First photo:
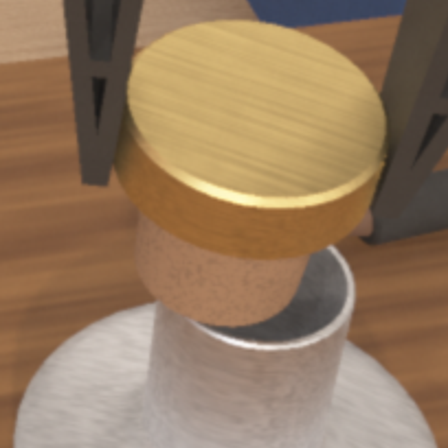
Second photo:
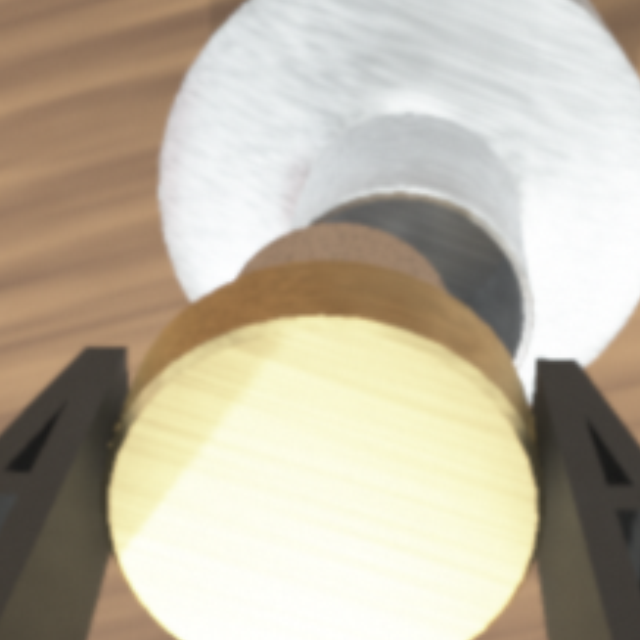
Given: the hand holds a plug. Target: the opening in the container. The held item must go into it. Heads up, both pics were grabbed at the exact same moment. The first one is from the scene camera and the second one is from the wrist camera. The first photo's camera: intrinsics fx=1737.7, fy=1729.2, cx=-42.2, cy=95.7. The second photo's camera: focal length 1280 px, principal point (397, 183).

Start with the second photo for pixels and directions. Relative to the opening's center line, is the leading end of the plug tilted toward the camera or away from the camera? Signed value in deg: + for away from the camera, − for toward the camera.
-4

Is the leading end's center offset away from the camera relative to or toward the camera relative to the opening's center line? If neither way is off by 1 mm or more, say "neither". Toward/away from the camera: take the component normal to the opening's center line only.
away

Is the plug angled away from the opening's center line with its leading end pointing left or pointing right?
left

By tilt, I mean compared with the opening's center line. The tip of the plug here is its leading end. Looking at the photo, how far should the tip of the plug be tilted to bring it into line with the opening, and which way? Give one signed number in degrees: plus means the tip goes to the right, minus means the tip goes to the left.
3°
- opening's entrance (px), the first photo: (258, 276)
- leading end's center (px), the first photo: (216, 261)
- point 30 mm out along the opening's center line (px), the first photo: (281, 145)
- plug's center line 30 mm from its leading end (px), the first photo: (247, 139)
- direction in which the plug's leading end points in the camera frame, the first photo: [-0.06, 0.73, 0.68]
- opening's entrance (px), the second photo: (400, 316)
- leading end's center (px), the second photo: (337, 329)
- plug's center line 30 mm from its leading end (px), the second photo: (327, 471)
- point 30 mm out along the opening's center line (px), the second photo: (389, 431)
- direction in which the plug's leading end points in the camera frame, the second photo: [-0.01, -0.38, 0.93]
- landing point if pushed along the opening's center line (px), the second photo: (340, 318)
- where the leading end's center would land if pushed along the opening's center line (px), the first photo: (214, 275)

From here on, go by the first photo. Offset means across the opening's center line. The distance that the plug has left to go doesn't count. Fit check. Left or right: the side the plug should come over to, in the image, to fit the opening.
Right
